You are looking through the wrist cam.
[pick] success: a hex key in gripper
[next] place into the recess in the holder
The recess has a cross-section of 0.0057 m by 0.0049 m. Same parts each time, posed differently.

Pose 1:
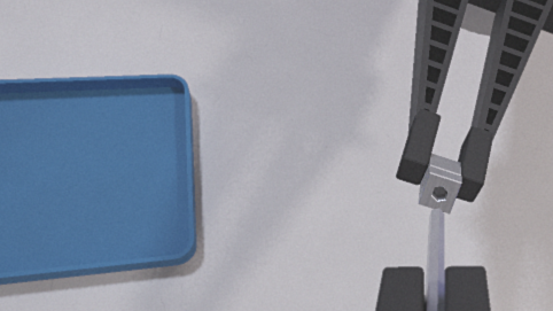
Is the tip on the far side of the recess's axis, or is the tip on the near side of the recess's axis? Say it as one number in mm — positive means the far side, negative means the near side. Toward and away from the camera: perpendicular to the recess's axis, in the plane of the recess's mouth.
-3.3
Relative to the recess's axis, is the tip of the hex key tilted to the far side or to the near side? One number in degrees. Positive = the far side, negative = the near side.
0
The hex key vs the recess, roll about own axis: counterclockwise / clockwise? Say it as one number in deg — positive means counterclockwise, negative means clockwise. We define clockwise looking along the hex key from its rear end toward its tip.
1
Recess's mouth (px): (439, 193)
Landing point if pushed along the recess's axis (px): (437, 184)

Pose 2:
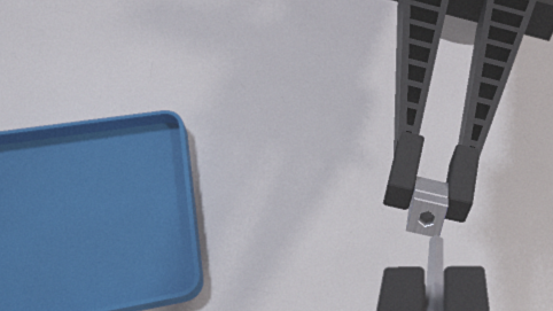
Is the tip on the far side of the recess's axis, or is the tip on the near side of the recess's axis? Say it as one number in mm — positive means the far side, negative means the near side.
-0.7
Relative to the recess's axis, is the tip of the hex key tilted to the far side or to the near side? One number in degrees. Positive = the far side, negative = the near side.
10
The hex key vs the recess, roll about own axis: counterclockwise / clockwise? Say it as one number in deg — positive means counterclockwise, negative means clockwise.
14
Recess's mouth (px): (426, 218)
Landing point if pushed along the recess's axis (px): (437, 217)

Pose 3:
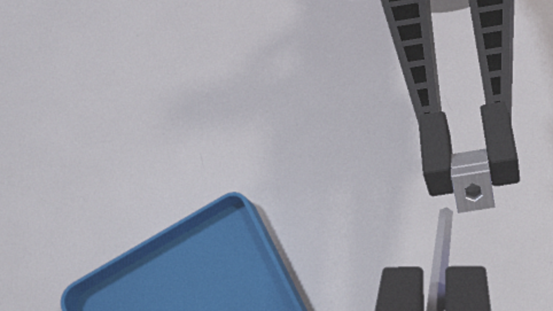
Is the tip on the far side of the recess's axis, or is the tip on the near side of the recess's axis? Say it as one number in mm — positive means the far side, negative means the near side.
6.3
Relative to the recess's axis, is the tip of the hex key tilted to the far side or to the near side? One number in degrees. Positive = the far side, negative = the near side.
0
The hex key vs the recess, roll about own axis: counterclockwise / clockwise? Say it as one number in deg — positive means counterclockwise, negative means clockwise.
-16
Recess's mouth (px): (473, 192)
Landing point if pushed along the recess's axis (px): (446, 211)

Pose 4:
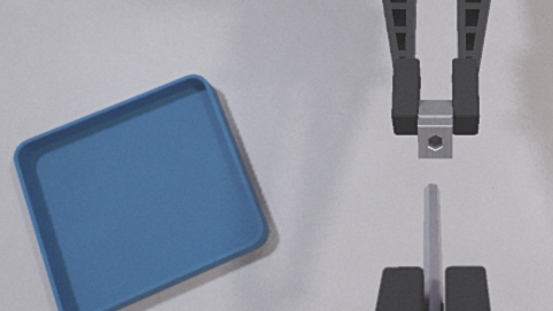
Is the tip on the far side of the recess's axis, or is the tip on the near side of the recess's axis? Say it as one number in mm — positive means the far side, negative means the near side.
1.5
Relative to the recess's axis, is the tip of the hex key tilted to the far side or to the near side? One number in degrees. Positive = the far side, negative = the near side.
0
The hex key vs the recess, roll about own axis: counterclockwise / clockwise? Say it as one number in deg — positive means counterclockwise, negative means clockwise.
20
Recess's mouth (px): (435, 142)
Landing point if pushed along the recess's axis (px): (433, 146)

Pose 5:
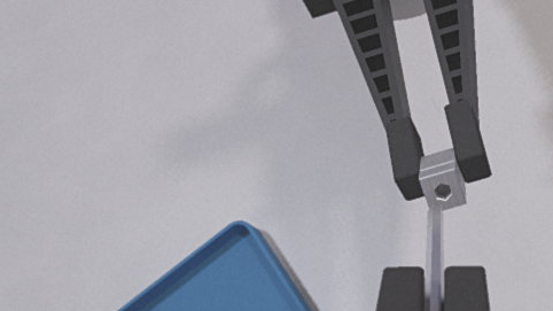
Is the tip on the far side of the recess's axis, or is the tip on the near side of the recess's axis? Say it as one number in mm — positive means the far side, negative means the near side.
4.7
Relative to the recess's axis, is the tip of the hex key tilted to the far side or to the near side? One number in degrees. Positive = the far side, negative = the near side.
-1
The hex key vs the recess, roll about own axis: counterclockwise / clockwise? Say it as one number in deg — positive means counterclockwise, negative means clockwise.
2
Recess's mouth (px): (442, 191)
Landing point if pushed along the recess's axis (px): (435, 205)

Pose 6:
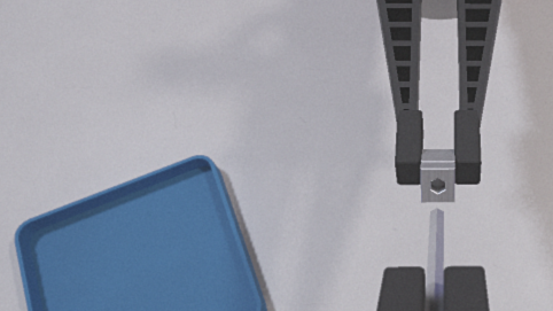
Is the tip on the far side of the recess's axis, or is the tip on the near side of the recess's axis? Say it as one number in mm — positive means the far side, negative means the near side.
0.0
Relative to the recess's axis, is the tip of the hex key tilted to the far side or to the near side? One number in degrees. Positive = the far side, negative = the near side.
0
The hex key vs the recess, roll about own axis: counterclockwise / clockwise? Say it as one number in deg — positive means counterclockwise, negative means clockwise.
0
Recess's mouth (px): (437, 185)
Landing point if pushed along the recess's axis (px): (437, 185)

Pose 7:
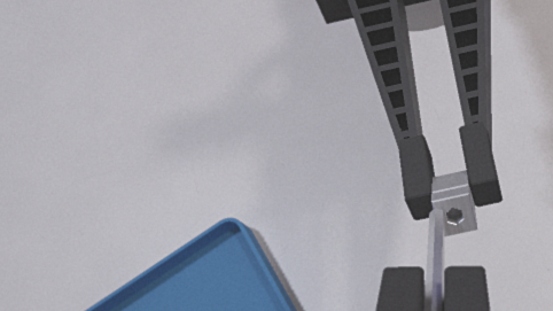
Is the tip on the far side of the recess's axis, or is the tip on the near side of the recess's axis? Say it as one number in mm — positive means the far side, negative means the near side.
-0.6
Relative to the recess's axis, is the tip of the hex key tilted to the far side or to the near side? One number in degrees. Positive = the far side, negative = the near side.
0
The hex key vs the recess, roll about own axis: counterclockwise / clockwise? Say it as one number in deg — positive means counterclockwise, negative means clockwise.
0
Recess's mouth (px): (454, 216)
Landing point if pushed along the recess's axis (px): (437, 214)

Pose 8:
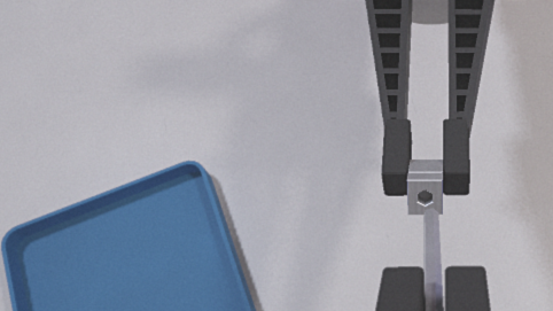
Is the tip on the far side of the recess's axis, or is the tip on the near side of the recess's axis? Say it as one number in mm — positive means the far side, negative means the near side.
-2.0
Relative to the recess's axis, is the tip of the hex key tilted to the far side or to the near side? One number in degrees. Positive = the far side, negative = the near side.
0
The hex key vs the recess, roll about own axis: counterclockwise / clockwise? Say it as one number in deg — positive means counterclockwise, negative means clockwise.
-14
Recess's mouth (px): (425, 197)
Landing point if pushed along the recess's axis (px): (432, 192)
